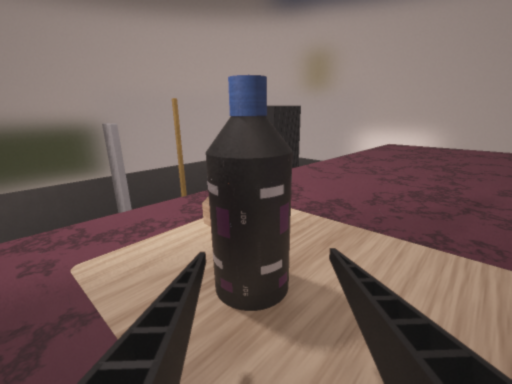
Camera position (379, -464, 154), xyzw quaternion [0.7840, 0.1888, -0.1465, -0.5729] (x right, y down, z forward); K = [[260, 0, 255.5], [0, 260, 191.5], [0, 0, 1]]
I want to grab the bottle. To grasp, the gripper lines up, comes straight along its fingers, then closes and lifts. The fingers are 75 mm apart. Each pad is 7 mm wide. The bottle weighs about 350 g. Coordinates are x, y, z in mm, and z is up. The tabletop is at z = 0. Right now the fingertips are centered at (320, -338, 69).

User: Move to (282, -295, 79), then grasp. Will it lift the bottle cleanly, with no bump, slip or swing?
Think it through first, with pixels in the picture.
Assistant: Open fingertips: (201, 208) and (294, 206)
Their height above the table: 79 mm
Way in: clear.
The fingers overlap it by 25 mm from their tips.
Width at the pads: 63 mm
Once gripped, the pads press on it about 15° from head-on.
Weight: about 350 g
Center of mass: (250, 212)
The pads can hold that.
Answer: Yes

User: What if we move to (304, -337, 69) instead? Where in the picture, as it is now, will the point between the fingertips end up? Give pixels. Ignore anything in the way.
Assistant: (247, 248)

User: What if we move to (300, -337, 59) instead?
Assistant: (242, 261)

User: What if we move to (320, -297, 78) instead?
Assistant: (292, 217)

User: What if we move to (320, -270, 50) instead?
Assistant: (302, 236)
